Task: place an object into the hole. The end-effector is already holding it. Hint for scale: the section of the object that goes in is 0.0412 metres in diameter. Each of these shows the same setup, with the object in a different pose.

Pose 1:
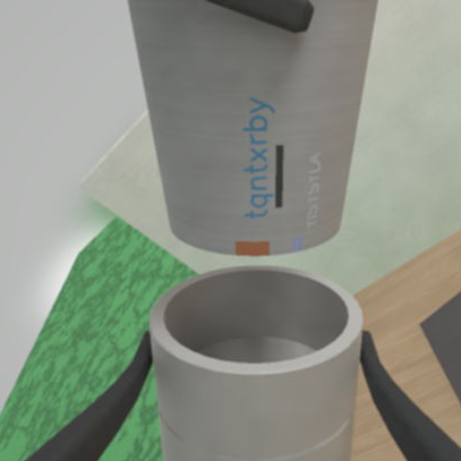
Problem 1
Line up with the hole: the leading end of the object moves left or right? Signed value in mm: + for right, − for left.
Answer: 0.0

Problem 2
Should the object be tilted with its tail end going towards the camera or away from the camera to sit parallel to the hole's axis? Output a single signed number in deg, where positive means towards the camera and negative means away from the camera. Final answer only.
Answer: 0

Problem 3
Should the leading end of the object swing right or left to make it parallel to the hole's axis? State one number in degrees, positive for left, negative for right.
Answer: 0

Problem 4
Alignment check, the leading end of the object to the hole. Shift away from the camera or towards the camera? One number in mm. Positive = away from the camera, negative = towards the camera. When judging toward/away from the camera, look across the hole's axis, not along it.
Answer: 0.0
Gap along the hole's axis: 24.9 mm

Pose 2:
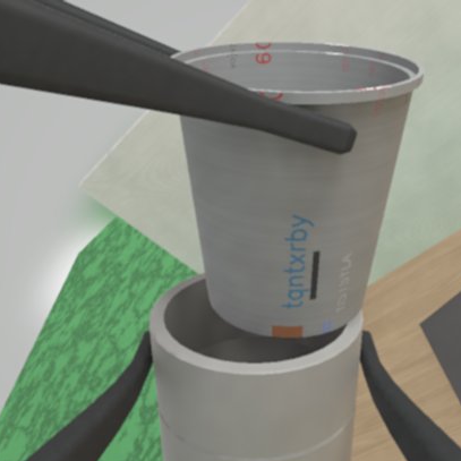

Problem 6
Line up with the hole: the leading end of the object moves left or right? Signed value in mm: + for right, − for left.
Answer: -7.8

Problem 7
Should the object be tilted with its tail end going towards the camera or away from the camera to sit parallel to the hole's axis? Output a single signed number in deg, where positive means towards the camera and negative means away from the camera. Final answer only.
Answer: -4

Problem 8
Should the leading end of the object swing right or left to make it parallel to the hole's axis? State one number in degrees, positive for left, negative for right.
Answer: -1

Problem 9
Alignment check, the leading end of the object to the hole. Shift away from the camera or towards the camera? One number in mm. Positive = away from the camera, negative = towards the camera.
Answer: -4.9
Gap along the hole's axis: 2.9 mm
